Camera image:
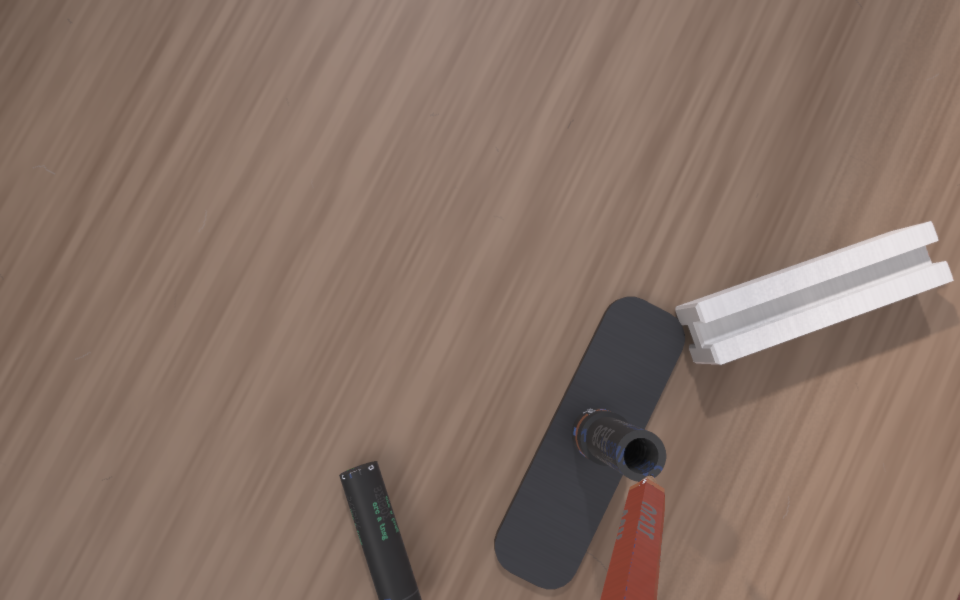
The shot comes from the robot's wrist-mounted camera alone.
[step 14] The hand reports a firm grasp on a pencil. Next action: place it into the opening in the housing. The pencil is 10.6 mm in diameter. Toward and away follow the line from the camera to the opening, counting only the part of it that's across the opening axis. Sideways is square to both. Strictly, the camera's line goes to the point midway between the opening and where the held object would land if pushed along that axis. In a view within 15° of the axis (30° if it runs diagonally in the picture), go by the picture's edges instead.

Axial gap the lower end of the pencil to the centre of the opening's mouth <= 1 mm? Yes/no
no
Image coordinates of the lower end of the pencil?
(650, 476)
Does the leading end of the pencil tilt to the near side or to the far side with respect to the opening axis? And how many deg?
15° to the far side
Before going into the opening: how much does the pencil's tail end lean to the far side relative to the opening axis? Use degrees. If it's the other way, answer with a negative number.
-15
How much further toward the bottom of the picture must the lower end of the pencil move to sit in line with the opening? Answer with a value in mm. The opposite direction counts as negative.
-4
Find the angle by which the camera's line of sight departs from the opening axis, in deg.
18
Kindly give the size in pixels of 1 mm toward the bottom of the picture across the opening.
3.1
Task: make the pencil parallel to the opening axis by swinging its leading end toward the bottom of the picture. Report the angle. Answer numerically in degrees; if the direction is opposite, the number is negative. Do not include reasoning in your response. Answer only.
15
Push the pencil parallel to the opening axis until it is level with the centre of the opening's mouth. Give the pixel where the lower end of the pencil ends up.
(635, 467)
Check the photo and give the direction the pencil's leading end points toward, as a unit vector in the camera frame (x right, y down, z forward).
[0.28, -0.04, 0.96]
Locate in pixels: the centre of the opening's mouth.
(641, 455)
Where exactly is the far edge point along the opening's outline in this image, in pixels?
(656, 464)
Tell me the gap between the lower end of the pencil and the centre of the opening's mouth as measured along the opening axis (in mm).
15
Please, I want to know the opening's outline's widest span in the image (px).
36
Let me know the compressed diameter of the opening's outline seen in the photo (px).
35
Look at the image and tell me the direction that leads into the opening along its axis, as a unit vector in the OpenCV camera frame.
[-0.07, 0.07, 1.00]
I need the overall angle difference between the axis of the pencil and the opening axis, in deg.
21
